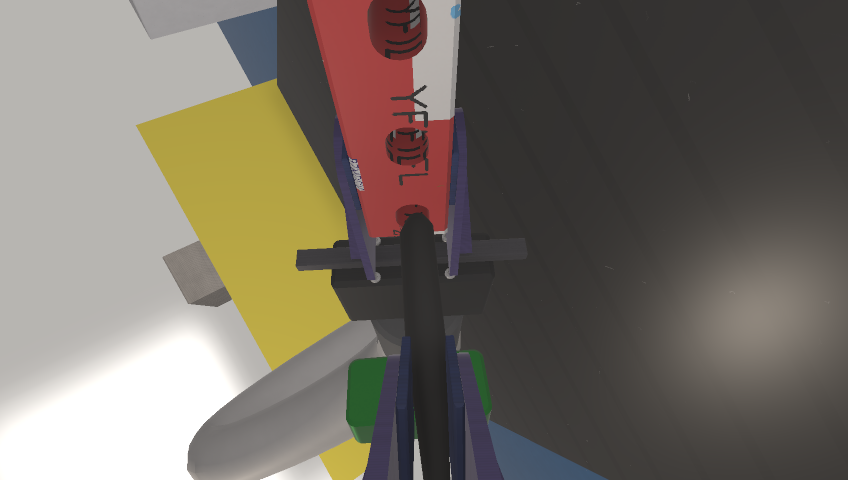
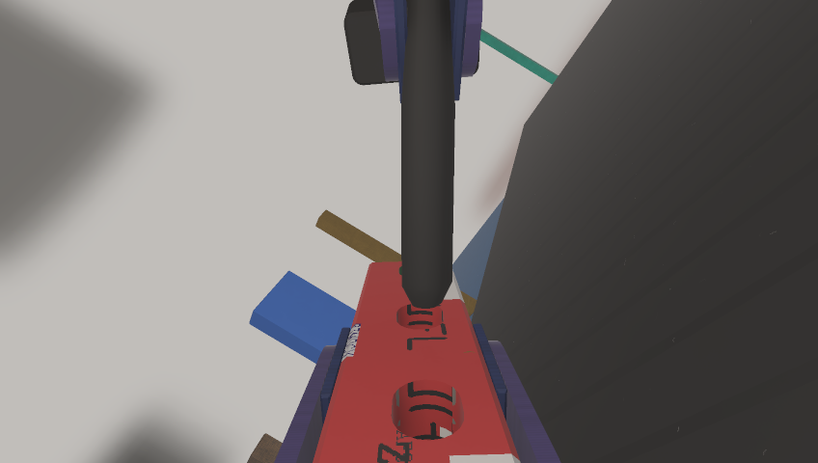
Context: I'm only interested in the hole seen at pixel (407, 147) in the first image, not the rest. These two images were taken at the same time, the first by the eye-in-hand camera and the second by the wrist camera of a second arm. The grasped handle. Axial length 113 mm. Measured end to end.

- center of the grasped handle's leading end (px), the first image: [415, 219]
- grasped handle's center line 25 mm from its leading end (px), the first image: [421, 297]
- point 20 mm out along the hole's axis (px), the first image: [409, 210]
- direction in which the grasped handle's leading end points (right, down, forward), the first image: [-0.08, -0.83, 0.56]
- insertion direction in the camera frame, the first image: [-0.05, -0.87, 0.49]
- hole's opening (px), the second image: [420, 315]
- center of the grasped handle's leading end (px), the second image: [427, 302]
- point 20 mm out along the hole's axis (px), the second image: [418, 235]
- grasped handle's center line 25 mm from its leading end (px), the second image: [428, 171]
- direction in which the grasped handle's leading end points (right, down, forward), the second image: [0.00, 0.99, 0.15]
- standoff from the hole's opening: 11.1 mm
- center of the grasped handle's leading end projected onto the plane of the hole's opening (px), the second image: [428, 355]
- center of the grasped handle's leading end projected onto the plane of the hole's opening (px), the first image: [413, 188]

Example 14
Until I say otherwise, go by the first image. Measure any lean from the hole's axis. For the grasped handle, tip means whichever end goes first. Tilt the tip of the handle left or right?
Right

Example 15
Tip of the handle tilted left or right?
Left

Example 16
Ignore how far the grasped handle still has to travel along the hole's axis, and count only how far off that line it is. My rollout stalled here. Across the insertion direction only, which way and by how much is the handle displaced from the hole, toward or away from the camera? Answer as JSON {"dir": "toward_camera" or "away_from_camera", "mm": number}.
{"dir": "away_from_camera", "mm": 18.4}

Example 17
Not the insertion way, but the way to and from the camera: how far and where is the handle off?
18.4 mm too far from the camera

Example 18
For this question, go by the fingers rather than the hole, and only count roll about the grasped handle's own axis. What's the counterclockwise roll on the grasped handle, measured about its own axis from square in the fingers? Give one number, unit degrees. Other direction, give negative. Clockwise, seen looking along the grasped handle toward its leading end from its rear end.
-29

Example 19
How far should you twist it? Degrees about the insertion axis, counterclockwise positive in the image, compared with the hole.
+29

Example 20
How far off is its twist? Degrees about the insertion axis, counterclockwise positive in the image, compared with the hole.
-29

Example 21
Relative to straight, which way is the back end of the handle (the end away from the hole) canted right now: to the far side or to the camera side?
Camera side

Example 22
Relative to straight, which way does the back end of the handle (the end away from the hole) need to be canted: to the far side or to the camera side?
Far side

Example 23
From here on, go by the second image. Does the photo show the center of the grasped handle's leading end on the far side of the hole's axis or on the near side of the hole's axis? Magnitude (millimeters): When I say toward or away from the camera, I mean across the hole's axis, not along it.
18.4 mm to the near side

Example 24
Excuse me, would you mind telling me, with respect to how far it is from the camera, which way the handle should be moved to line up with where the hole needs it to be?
Farther from the camera
